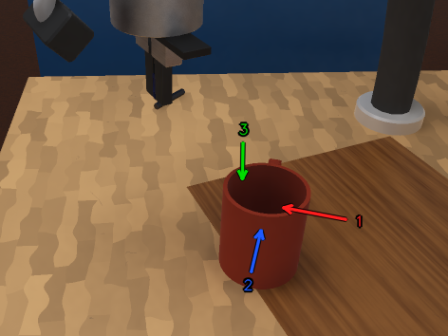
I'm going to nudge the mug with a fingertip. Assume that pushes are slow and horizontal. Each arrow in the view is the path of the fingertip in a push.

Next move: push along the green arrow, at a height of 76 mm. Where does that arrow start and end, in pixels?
From (243, 143) to (242, 178)

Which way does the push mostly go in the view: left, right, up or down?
down

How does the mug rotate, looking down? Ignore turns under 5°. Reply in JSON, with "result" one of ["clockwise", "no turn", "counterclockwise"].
{"result": "counterclockwise"}
